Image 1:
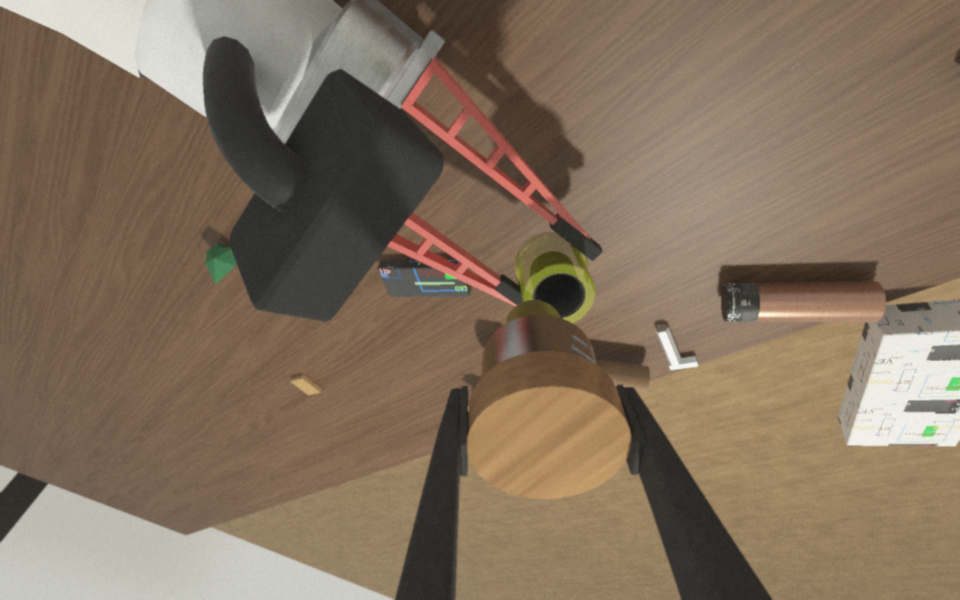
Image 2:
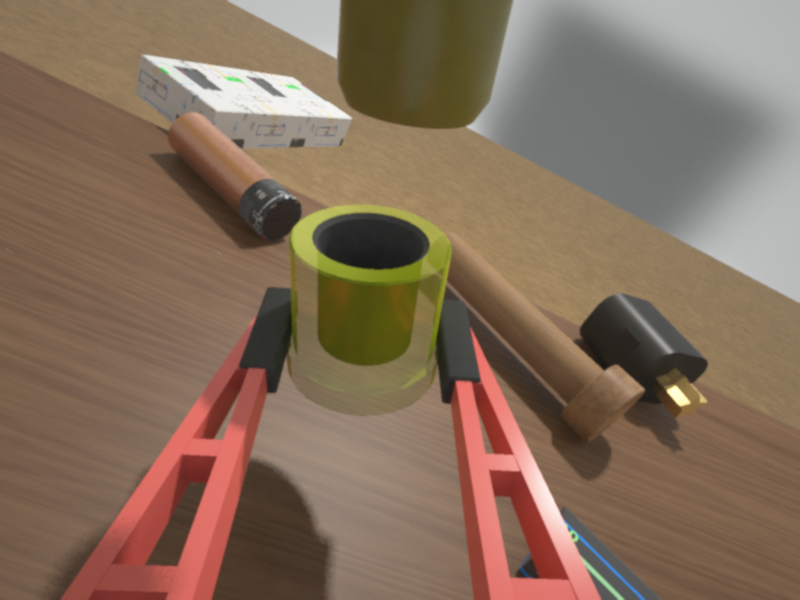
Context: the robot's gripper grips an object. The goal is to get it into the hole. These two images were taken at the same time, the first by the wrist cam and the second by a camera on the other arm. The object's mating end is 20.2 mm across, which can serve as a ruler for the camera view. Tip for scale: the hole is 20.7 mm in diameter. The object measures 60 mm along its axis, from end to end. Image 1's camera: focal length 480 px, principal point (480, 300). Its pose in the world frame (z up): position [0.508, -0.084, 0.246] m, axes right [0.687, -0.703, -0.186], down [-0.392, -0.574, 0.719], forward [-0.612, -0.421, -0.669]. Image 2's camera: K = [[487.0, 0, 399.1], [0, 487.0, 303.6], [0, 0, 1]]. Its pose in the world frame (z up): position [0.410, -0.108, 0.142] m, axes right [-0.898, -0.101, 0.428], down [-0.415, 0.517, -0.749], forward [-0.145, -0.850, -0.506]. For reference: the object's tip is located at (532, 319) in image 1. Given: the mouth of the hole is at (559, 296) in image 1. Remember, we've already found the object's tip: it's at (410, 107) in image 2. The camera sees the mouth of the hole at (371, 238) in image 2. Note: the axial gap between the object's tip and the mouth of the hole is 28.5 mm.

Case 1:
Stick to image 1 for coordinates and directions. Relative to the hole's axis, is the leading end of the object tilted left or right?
Right
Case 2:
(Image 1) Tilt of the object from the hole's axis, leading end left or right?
Right
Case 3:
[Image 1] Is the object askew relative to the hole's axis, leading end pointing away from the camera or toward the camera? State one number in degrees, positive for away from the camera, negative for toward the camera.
-1
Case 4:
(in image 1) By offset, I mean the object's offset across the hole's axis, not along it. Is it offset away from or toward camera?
Toward
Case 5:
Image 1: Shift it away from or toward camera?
Away
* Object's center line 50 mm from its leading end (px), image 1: (544, 419)
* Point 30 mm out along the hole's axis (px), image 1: (570, 336)
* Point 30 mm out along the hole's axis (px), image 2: (383, 69)
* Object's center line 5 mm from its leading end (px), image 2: (416, 67)
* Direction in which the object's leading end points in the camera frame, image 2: [-0.14, 0.80, 0.58]
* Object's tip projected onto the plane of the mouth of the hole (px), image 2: (391, 284)
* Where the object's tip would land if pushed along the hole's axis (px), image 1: (525, 283)
